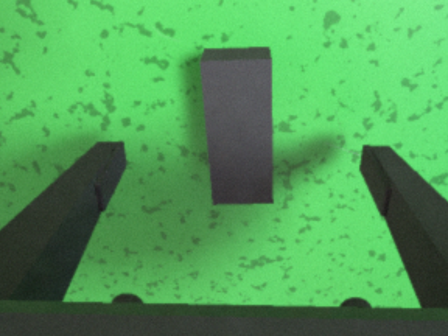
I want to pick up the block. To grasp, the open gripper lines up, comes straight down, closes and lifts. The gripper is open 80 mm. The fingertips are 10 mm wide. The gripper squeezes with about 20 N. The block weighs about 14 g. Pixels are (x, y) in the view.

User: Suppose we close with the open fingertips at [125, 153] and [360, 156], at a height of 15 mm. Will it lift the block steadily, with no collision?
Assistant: No
